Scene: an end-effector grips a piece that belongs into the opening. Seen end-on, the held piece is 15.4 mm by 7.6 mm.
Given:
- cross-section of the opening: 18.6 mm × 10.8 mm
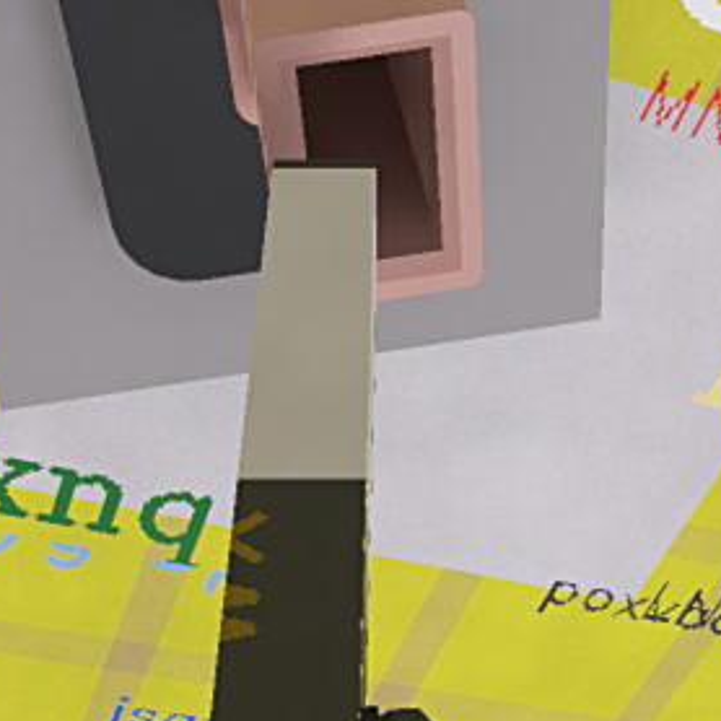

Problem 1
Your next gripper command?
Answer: Tilt the piece's back end 9 degrees to the right, pivoting on its tip. Turn it 5 degrees anticlockwise, as seen from its back end. Move the piece 5.1 mm to the right. Then guide it straight in.
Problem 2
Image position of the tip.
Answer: (326, 248)
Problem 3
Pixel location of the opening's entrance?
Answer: (375, 172)
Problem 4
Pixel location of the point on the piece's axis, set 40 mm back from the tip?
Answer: (302, 627)
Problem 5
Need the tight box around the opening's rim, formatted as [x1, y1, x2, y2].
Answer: [296, 54, 445, 278]
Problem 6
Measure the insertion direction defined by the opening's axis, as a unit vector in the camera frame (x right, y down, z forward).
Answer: [-0.12, -0.72, 0.69]
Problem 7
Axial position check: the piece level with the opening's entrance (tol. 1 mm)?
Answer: No
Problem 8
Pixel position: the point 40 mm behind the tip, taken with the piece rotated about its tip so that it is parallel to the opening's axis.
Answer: (402, 616)
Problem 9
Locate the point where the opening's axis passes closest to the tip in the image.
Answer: (391, 234)
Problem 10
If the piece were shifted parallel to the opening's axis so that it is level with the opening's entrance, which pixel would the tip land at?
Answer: (314, 185)
